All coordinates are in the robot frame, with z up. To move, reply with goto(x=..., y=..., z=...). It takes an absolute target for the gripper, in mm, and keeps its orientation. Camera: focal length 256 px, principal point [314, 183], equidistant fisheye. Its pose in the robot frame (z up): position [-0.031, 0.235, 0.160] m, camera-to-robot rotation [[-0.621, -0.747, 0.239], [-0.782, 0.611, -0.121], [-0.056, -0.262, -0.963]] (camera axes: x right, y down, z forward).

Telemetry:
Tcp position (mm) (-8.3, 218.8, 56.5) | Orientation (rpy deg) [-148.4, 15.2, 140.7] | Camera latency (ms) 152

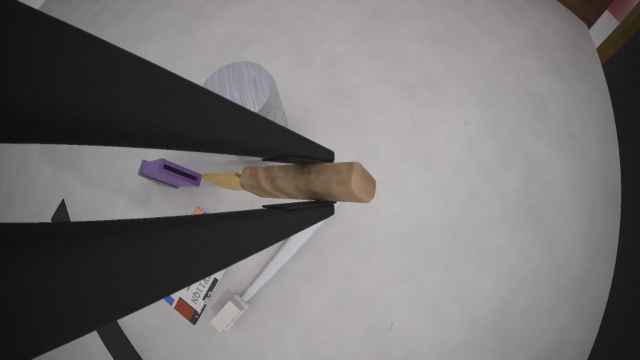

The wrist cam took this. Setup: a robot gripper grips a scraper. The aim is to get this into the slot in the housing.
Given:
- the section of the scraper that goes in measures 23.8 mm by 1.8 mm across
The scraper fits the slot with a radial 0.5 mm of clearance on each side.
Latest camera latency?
152 ms
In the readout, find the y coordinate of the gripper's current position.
218.8 mm
